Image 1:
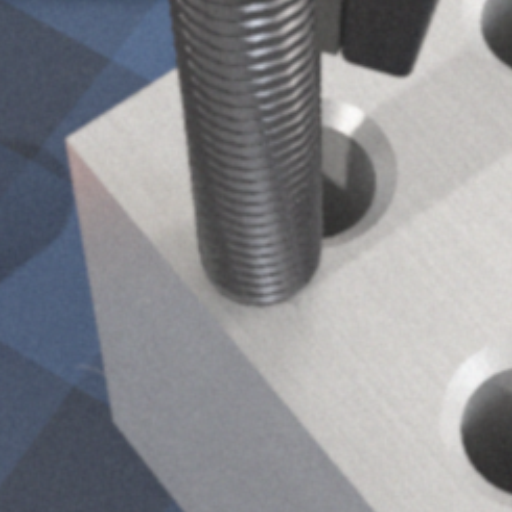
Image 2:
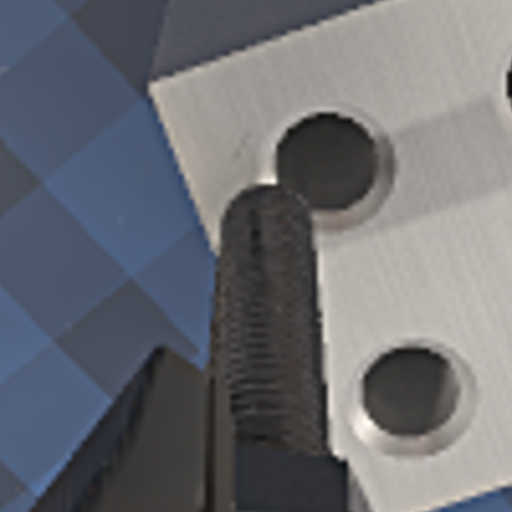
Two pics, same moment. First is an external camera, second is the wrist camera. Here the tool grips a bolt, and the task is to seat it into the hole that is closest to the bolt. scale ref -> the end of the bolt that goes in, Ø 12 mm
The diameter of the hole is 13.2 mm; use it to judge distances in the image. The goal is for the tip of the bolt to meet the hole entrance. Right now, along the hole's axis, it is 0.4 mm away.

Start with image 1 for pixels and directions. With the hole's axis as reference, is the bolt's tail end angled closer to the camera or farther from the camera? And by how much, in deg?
Closer, 2.8°
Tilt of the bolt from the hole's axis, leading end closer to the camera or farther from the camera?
Farther
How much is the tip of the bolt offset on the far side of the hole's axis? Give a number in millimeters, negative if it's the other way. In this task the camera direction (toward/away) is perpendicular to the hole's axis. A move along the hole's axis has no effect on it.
-9.2
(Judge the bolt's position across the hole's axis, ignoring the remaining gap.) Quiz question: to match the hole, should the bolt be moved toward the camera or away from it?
Away from it
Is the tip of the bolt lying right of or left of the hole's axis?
Left
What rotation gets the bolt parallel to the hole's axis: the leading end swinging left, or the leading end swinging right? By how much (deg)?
Left, 0.9°
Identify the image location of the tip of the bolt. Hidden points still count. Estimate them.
[260, 252]
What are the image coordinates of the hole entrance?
[310, 171]
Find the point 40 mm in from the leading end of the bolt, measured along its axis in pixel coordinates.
[248, 48]
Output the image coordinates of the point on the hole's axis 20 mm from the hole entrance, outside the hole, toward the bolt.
[312, 64]
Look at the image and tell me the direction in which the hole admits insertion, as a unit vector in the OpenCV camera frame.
[-0.01, 0.50, 0.87]
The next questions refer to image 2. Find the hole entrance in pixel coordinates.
[326, 168]
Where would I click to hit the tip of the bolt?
[267, 225]
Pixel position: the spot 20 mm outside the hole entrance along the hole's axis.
[339, 224]
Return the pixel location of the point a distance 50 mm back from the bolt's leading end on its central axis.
[264, 440]
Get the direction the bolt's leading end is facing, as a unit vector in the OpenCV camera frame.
[0.01, -0.30, 0.95]
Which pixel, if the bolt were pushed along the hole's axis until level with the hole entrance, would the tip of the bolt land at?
[267, 224]
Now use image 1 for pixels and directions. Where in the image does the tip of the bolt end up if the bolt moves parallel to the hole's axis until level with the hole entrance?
[260, 254]
